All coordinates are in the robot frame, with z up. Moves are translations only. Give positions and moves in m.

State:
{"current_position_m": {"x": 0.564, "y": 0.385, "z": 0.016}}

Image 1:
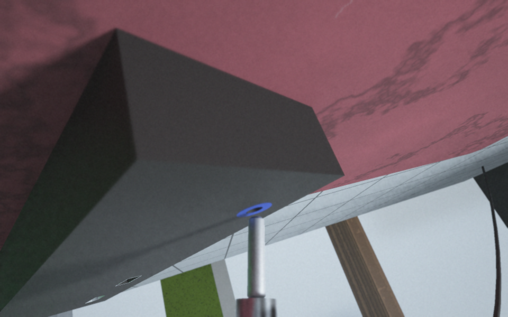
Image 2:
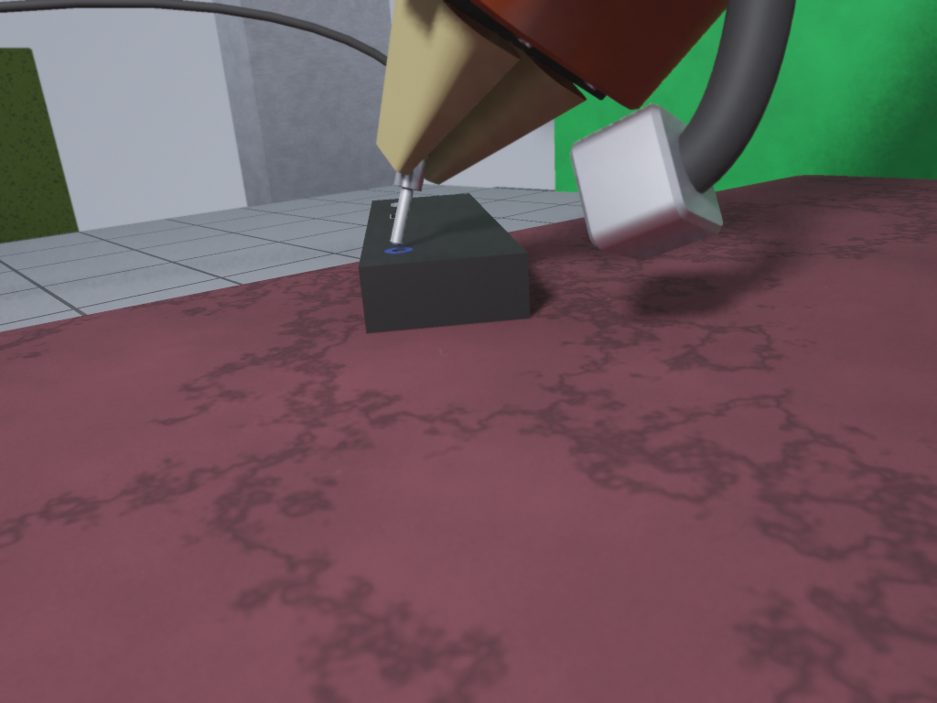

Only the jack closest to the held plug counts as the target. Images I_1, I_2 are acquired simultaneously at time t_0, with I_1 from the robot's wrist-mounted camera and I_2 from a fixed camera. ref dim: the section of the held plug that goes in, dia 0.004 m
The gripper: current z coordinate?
0.016

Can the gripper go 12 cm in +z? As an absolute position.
{"x": 0.564, "y": 0.385, "z": 0.136}
